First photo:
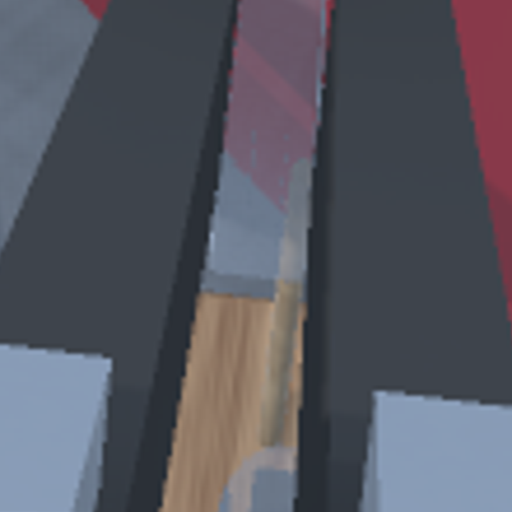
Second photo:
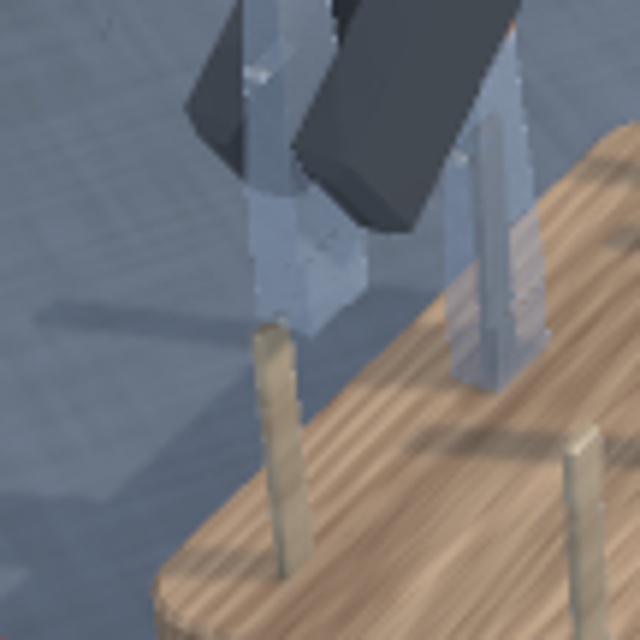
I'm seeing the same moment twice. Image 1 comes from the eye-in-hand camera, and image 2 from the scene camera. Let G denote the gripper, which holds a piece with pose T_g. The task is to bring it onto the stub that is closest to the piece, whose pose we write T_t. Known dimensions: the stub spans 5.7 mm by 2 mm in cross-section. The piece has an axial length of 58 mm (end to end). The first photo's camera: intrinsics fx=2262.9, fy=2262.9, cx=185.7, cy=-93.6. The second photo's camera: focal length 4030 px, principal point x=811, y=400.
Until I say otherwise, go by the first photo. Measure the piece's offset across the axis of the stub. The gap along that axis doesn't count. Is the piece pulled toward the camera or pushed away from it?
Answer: pulled
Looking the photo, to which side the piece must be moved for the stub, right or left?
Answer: Right
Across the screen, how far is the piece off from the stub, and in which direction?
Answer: 2.7 mm to the left
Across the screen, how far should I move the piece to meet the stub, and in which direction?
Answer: 2.7 mm to the right
